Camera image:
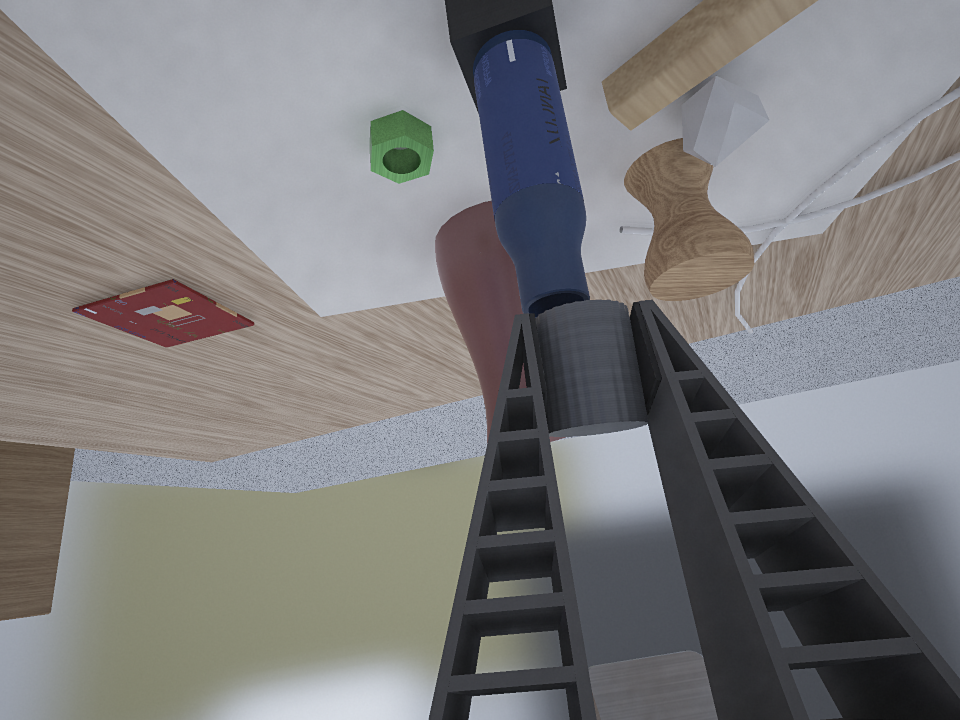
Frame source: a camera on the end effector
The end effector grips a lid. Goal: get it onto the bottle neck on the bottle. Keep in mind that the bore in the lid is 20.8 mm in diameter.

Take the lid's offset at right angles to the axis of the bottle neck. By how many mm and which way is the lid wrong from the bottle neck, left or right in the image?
5.7 mm right
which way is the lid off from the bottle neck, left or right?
right
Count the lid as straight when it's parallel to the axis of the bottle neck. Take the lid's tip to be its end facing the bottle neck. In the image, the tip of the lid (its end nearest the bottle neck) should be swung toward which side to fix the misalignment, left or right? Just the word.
left
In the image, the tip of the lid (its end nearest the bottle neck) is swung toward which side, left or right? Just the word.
right
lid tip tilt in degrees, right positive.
2
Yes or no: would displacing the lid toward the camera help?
No
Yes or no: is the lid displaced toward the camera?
Yes
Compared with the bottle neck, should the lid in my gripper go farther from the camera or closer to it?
It should go farther from the camera.
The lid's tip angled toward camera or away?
toward
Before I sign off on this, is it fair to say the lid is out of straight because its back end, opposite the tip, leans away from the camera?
Yes
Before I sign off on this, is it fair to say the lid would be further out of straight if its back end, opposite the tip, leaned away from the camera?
Yes
